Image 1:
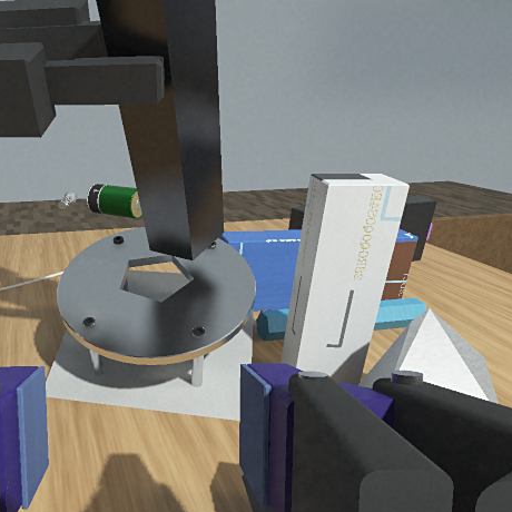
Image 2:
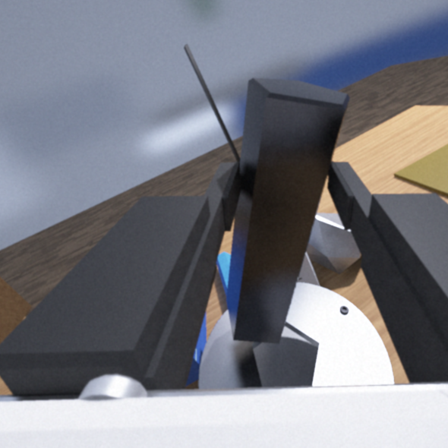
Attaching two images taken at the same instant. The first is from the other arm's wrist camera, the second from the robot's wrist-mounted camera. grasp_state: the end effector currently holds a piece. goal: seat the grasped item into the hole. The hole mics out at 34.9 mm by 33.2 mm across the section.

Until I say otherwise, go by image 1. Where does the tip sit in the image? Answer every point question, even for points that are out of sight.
(184, 235)
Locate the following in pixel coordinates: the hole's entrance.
(155, 276)
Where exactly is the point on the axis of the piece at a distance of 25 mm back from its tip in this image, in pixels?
(178, 192)
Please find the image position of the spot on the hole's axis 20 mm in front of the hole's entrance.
(153, 241)
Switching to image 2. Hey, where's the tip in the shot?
(257, 313)
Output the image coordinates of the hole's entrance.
(286, 354)
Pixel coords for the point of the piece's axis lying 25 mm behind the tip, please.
(264, 280)
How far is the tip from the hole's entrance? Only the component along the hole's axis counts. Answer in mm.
13.8 mm
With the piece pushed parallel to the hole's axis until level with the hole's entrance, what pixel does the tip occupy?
(258, 331)
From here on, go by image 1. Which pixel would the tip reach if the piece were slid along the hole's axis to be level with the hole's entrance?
(184, 258)
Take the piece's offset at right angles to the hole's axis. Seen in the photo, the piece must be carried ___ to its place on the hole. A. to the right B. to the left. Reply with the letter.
B
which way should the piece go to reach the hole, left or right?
left
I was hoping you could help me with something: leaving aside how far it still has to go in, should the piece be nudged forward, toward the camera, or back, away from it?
forward
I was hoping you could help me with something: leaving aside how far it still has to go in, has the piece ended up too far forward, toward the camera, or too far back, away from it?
back
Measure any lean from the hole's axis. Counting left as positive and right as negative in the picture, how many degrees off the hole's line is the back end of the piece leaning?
6°
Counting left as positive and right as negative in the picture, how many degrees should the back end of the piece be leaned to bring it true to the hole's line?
-6°
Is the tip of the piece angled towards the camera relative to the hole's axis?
no
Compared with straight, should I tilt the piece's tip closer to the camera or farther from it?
Closer to the camera.
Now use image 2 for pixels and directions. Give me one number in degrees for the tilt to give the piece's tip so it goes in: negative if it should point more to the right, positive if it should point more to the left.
-9°
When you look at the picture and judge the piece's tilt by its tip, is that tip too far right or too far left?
The tip is too far left.
